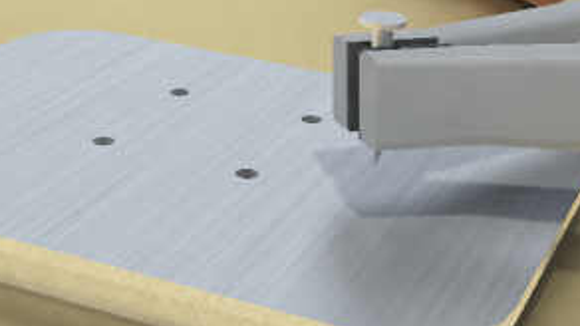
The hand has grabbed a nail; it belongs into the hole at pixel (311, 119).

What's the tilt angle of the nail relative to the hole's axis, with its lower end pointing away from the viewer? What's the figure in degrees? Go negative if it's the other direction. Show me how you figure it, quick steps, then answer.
If it were straight, the nail would be seen about 67° from end-on
It's seen about 67° from end-on
Its top leans 67 - 67 = 0°
Final answer: 0
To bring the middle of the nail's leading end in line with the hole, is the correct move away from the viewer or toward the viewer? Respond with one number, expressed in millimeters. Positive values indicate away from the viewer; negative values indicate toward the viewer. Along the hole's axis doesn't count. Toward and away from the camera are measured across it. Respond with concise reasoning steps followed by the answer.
Lower end at [375, 164], hole at [311, 119]
Gap along the axis ≈ 4.4 mm
Pushed straight in, it lands at [373, 188]
Its miss has a component of 65.0 px toward the viewer
Scale that way ≈ 2.15 px/mm
Offset = 65.0 / 2.15 = 30.2 mm
Final answer: 30.2
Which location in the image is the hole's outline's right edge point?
[322, 120]
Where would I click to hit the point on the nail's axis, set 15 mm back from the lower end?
[380, 81]
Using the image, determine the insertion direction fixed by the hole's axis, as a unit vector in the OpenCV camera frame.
[-0.05, 0.99, 0.15]
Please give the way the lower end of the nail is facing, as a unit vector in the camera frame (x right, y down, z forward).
[-0.05, 0.99, 0.15]
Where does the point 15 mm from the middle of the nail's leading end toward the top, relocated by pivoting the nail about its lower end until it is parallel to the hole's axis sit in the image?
[380, 81]
